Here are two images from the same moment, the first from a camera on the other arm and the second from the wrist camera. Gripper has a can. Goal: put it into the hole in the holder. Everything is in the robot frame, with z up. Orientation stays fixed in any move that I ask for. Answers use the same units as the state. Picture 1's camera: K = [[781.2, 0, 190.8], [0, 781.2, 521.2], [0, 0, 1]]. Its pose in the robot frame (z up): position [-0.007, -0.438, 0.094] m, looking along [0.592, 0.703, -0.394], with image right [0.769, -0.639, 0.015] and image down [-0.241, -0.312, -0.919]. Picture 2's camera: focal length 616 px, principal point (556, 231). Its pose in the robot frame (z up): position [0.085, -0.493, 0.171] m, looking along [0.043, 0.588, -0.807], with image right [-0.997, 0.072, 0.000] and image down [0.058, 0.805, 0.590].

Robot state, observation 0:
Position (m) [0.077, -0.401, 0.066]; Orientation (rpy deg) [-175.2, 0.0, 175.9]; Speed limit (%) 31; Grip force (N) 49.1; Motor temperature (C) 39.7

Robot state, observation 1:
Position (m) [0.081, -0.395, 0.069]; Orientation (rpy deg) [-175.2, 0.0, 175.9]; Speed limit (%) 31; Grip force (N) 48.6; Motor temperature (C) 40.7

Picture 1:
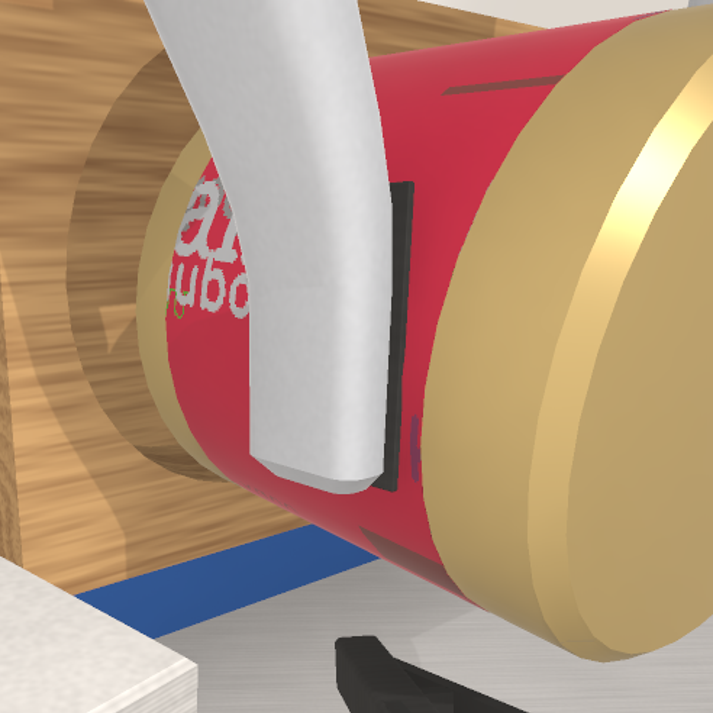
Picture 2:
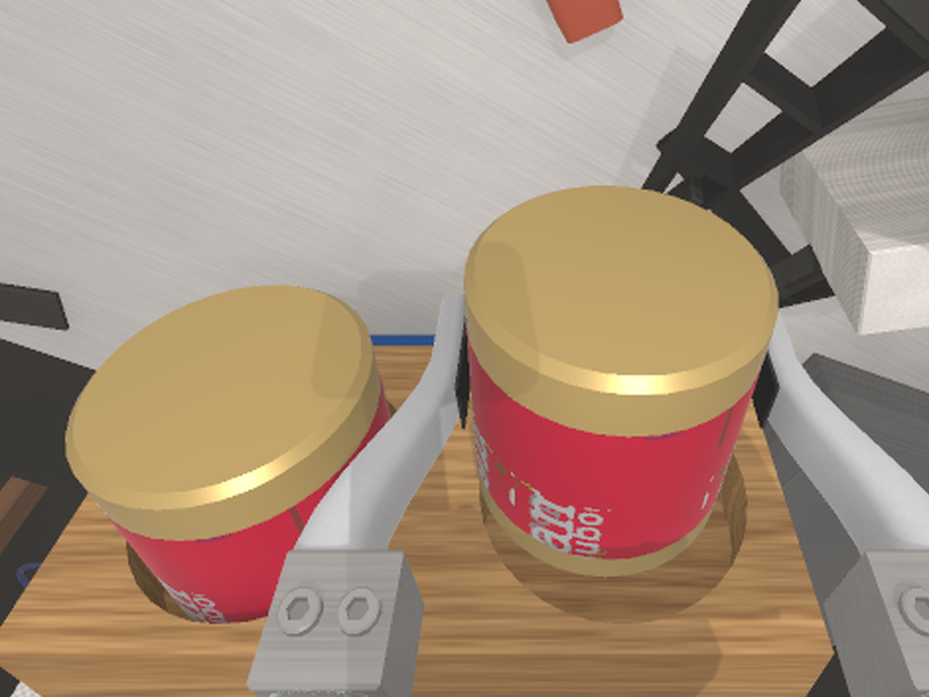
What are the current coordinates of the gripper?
[0.081, -0.395, 0.069]
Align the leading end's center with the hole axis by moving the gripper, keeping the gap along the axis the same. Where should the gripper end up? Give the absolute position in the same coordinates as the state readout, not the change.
[0.077, -0.395, 0.072]
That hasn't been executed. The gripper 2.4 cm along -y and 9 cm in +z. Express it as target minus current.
[0.000, -0.024, 0.090]
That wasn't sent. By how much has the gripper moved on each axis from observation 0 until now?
[0.004, 0.006, 0.003]
